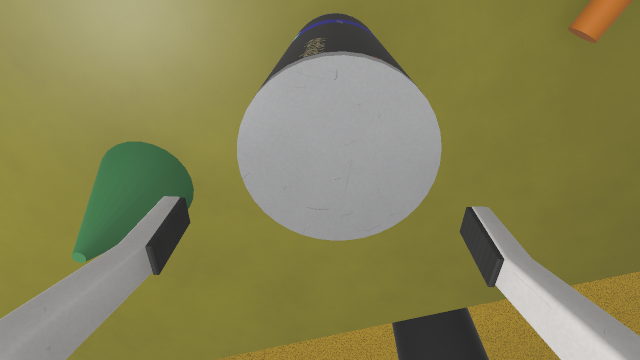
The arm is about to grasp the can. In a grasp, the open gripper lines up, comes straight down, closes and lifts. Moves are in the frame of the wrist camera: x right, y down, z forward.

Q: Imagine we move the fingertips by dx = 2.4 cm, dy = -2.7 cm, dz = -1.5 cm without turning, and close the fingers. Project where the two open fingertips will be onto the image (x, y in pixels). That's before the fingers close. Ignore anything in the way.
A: (255, 117) and (575, 126)

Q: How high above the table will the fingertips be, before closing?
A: 12.6 cm

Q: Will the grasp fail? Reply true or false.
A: true

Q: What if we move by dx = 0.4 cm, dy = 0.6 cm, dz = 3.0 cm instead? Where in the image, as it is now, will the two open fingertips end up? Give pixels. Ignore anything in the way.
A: (226, 218) and (440, 226)

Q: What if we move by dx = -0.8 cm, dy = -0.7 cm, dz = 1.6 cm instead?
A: (183, 188) and (421, 195)
